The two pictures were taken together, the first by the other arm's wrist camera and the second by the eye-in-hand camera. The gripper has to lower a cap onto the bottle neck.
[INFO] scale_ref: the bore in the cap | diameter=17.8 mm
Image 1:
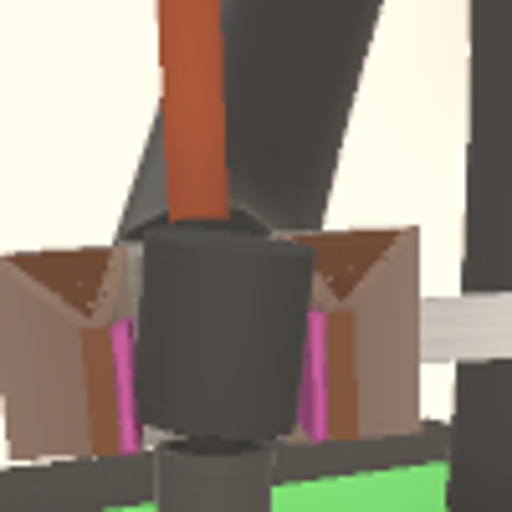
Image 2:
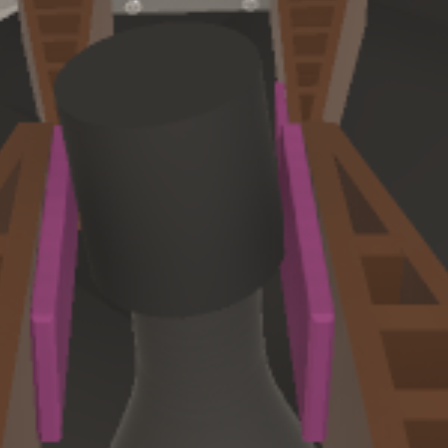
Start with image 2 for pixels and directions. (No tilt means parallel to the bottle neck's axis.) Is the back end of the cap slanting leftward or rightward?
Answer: It slants leftward.
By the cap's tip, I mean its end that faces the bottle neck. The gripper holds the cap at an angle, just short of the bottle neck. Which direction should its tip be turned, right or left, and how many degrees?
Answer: Left, 4.4 degrees
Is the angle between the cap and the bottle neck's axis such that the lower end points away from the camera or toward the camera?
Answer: Toward
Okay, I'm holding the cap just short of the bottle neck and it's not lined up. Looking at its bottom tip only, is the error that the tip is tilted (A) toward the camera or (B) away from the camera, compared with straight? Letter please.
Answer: A
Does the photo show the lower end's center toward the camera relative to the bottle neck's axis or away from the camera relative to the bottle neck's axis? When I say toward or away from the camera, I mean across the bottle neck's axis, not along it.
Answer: Toward
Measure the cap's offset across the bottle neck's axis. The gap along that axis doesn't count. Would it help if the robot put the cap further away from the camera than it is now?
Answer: Yes
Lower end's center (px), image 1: (214, 421)
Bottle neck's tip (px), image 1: (213, 446)
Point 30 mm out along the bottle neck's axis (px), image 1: (216, 197)
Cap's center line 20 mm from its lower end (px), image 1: (228, 264)
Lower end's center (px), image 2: (188, 250)
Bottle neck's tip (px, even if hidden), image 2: (189, 228)
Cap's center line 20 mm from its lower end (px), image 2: (160, 93)
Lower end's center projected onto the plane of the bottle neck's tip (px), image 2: (189, 266)
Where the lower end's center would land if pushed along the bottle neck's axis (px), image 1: (213, 437)
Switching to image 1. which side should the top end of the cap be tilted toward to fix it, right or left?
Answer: left
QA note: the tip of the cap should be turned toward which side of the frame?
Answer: Right
